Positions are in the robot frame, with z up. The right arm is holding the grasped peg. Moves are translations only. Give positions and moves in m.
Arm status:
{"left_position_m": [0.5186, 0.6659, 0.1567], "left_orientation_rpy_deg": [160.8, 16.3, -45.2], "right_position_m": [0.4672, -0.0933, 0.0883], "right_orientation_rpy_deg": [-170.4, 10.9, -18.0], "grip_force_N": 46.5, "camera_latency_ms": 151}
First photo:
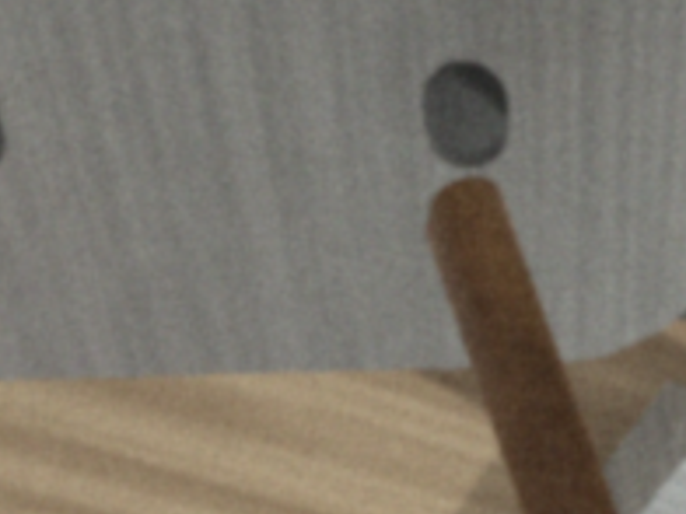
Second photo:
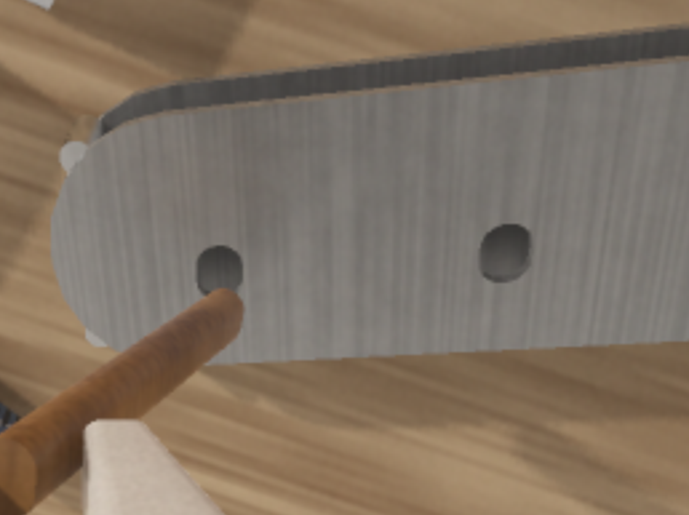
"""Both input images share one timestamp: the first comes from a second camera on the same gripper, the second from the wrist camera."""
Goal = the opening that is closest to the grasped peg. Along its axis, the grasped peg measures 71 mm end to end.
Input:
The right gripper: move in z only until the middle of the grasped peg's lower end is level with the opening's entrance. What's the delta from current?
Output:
[0.0000, 0.0000, -0.0139]
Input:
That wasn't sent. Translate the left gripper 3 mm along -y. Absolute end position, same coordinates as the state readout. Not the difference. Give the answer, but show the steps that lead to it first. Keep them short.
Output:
Now at [0.5186, 0.6659, 0.1567]
Move by [0.0000, -0.0030, 0.0000]
x: 0.5186 + 0.0000 = 0.5186
y: 0.6659 - 0.0030 = 0.6629
z: 0.1567 + 0.0000 = 0.1567
=> [0.5186, 0.6629, 0.1567]
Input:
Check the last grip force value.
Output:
46.5 N
